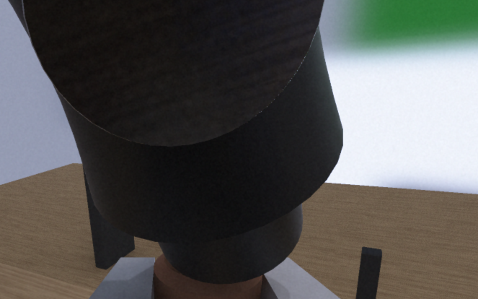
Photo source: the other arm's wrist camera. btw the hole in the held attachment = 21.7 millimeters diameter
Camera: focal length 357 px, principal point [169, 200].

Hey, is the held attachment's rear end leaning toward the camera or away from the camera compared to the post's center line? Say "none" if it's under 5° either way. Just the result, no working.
toward
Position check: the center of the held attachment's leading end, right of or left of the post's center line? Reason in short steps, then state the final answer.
Leading end at [227, 222], post at [207, 257]
Gap along the axis ≈ 7.6 mm
Pushed straight on, it lands at [225, 259]
Its miss has a component of 18.0 px right
Scale that way ≈ 5.14 px/mm
Offset = 18.0 / 5.14 = 3.5 mm
=> right
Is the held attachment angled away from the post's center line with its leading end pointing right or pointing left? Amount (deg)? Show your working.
Leading end at [227, 222]
30 mm back along its center line: [186, 76]
If it were straight, that would be at [236, 51]
The difference has a component of 45.8 px left
At about 6.78 px/mm, that's 45.8 / 6.78 = 6.8 mm
Its rear end leans asin(6.8 / 30) = 13° that way, so its leading end points right
=> right, 13°
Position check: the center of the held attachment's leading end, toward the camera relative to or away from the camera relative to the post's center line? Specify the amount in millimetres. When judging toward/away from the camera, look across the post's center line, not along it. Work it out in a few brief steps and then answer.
Leading end at [227, 222], post at [207, 257]
Gap along the axis ≈ 7.6 mm
Pushed straight on, it lands at [225, 259]
Its miss has a component of 0.7 px toward the camera
Scale that way ≈ 2.3 px/mm
Offset = 0.7 / 2.3 = 0.3 mm
=> toward, 0.3 mm
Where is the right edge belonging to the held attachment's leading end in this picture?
[302, 215]
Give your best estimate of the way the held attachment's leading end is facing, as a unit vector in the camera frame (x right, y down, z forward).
[0.29, 0.69, 0.66]
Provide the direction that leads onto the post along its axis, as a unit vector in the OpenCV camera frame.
[0.00, 0.95, 0.30]
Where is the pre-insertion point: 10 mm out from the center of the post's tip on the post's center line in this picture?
[209, 209]
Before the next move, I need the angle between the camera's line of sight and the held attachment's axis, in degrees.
42°
